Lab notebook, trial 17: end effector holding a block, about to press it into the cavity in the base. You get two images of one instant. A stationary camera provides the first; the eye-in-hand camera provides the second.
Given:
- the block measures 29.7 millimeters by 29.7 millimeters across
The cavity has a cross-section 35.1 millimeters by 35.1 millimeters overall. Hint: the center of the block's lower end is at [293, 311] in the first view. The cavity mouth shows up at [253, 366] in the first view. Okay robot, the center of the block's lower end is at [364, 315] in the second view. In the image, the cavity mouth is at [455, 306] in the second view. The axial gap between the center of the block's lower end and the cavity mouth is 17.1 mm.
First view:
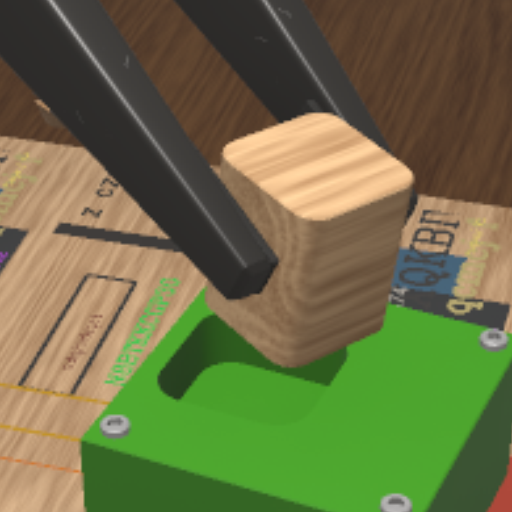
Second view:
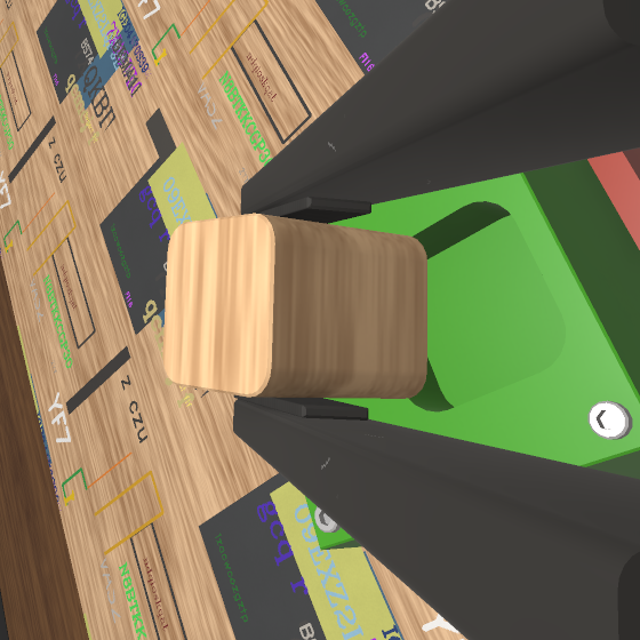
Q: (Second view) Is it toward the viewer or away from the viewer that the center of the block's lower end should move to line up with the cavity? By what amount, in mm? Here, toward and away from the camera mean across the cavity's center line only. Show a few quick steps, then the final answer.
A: The second view: leading end at [364, 315], cavity at [455, 306]
The first view: leading end at [293, 311], cavity at [253, 366]
Let g be the gap along the axis, d the offset away from the second view's camera, and s the offset downward in the second view
s ≈ 4.8 mm
In the second view it looks 15.5 mm out along the axis: 0.52 g + 0.85 d - 0.02 s = 15.5
In the first view it looks 11.3 mm out along the axis: 0.8 g - 0.5 d + 0.32 s = 11.3
Solving: g = 17.1 mm, d = 7.9 mm
Final answer: Toward, 7.9 mm
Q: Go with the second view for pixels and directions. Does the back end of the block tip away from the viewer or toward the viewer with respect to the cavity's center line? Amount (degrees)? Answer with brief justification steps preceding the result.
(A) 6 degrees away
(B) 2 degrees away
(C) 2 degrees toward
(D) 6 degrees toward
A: If it were straight, the block would be seen about 37° from end-on
It's seen about 43° from end-on
Its back end leans 43 - 37 = 6° away from the viewer, so its leading end points toward the viewer
Final answer: A
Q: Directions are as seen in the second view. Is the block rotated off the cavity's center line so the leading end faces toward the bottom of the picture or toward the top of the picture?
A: Up
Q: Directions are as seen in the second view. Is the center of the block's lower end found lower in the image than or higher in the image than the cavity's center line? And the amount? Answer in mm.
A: Lower, 4.8 mm
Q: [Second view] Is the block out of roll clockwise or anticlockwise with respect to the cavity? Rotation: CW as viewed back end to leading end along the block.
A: Clockwise
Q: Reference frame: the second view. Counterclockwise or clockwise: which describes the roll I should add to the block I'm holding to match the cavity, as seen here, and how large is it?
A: Counterclockwise, 26°.
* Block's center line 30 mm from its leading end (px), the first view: [313, 190]
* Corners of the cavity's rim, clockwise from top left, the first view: [213, 304], [358, 341], [296, 433], [144, 391]
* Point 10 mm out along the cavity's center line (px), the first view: [253, 328]
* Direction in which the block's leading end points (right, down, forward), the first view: [-0.09, 0.71, 0.70]
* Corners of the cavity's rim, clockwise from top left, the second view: [357, 268], [497, 186], [582, 355], [414, 423]
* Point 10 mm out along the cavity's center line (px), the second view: [426, 300]
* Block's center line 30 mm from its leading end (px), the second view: [242, 305]
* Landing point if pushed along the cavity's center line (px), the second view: [416, 323]
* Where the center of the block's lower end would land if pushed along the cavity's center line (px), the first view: [292, 377]
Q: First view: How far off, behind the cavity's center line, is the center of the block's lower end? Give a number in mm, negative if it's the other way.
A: -4.0
